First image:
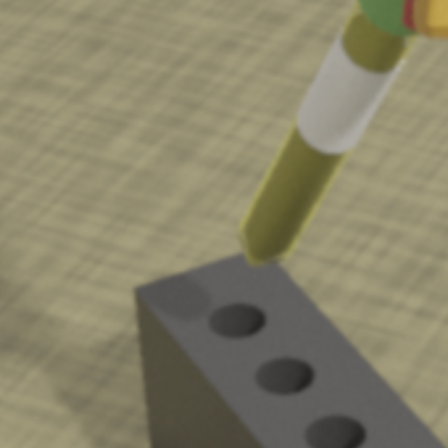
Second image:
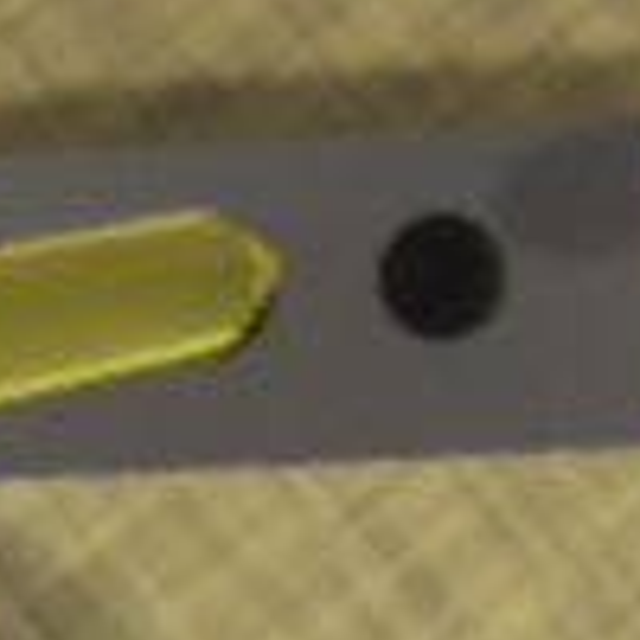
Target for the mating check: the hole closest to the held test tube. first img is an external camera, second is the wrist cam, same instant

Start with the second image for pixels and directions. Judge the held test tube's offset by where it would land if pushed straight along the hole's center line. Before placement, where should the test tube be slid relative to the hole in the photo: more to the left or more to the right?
It should be slid more to the left.

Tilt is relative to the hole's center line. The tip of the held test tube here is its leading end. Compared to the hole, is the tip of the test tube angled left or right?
Right.

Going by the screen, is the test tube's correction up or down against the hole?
The correction is down on the screen.

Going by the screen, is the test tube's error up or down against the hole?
The error is up on the screen.

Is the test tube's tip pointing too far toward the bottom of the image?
No
